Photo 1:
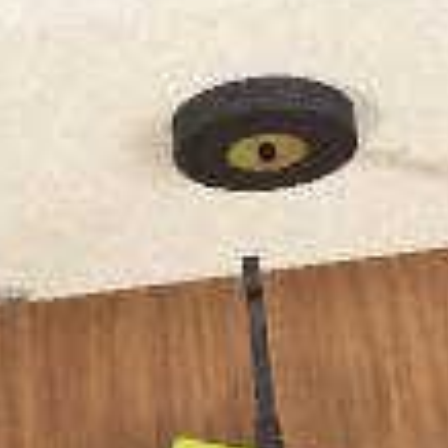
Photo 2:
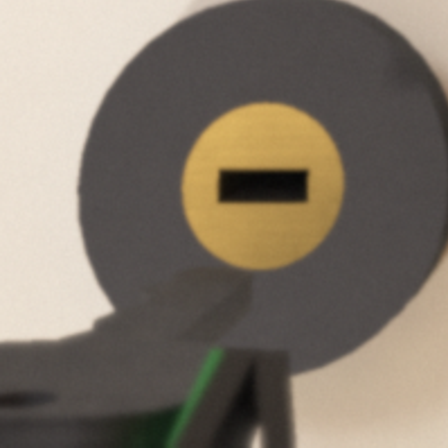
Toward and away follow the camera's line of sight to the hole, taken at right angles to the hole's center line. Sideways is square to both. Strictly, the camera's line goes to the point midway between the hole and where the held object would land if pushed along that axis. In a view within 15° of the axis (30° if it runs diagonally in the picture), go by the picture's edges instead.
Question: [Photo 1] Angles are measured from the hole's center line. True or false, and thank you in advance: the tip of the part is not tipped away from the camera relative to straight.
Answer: True
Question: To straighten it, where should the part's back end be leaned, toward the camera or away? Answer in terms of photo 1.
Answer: It should be leaned toward the camera.
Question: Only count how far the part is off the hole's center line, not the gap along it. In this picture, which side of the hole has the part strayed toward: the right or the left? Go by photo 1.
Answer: It has strayed toward the left.
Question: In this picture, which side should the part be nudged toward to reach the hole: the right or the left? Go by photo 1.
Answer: It should be nudged toward the right.
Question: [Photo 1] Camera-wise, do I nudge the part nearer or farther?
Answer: nearer
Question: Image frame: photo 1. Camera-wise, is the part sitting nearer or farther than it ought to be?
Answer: farther
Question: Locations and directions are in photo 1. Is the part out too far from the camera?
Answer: Yes
